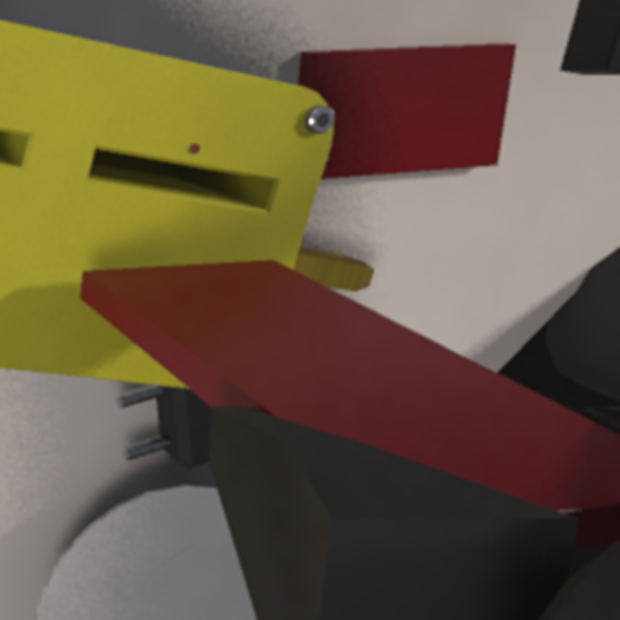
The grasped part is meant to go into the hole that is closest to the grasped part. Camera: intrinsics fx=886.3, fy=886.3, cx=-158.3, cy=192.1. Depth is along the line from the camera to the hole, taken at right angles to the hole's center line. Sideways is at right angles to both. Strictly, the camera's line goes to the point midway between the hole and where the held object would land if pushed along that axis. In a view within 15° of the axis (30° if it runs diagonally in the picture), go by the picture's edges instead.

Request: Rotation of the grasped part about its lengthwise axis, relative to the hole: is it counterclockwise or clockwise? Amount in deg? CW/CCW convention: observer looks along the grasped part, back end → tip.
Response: 11° counterclockwise

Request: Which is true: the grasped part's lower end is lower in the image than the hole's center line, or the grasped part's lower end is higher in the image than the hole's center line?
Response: Lower

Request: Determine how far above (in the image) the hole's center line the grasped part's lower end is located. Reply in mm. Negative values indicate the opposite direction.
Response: -18

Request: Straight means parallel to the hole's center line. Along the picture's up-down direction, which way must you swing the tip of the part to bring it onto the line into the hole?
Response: Downward

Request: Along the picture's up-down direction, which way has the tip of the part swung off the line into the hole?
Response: Upward

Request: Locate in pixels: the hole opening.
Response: [185, 180]

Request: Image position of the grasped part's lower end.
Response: [177, 278]

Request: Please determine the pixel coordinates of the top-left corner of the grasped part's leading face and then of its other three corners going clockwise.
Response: [81, 270], [272, 259], [268, 285], [79, 298]

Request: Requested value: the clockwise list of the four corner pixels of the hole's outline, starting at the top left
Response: [97, 149], [276, 181], [267, 210], [89, 179]

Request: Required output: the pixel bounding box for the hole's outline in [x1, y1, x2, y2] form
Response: [89, 149, 276, 210]

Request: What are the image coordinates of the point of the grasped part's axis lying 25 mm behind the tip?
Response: [264, 332]

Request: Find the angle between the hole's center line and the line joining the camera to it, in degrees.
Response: 36

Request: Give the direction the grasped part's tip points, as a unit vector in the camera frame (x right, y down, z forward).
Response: [-0.21, -0.27, 0.94]

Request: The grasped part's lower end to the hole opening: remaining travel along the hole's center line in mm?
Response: 6 mm

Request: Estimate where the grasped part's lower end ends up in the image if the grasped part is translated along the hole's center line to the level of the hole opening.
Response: [159, 268]
